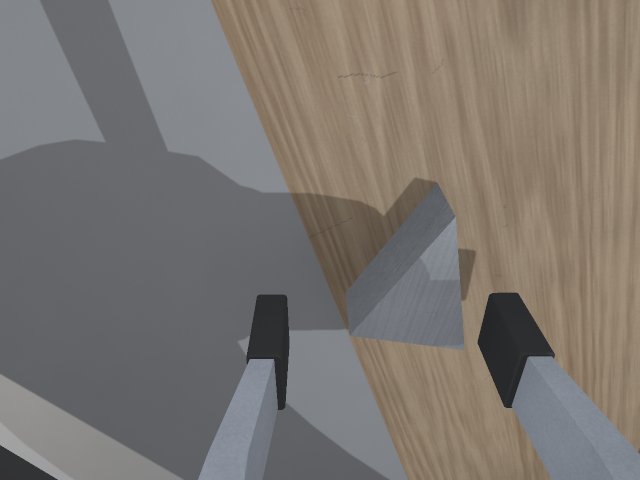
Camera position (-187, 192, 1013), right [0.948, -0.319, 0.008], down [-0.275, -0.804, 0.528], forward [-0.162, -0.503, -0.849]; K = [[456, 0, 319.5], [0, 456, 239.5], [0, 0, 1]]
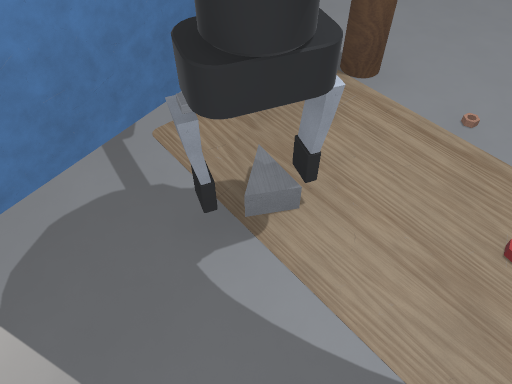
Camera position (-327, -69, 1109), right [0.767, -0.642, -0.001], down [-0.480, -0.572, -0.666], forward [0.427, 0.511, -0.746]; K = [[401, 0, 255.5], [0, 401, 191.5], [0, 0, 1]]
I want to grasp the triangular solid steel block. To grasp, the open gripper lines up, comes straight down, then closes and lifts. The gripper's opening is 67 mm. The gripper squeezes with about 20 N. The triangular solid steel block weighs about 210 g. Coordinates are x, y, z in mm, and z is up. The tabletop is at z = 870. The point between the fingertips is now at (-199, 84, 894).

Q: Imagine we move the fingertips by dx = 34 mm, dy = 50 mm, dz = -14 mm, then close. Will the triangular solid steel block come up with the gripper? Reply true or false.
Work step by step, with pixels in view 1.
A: Open fingertips: (337, 142) and (557, 141)
Their height above the table: 10 mm
Way in: clear.
Between the pads: nothing. They close 7 mm to the side of it.
Answer: false
